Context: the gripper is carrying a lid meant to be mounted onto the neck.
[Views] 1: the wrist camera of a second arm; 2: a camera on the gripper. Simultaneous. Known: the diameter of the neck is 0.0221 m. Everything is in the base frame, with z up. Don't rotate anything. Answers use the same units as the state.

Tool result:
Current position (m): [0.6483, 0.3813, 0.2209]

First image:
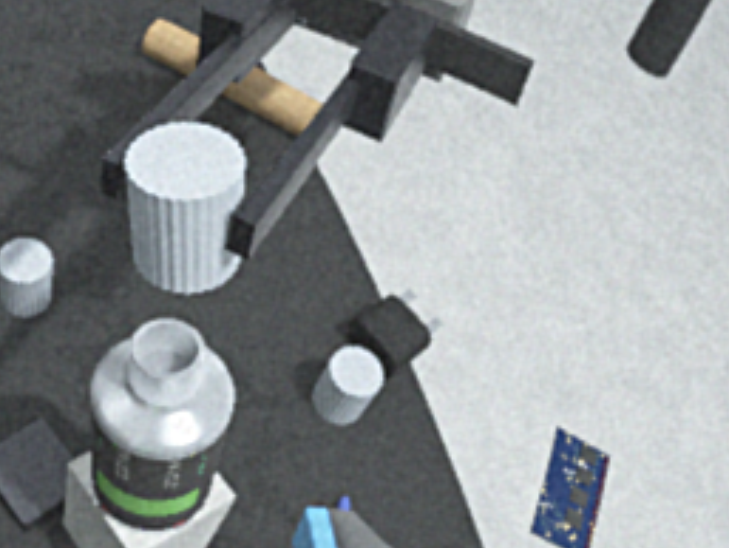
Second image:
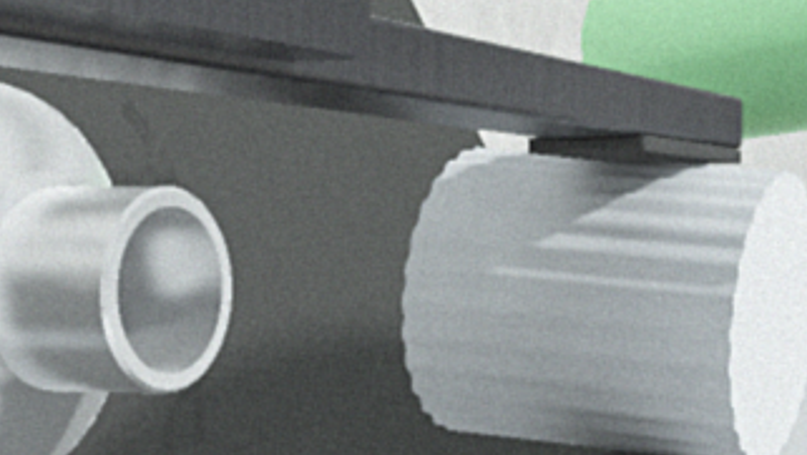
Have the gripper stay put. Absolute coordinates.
[0.6483, 0.3813, 0.2209]
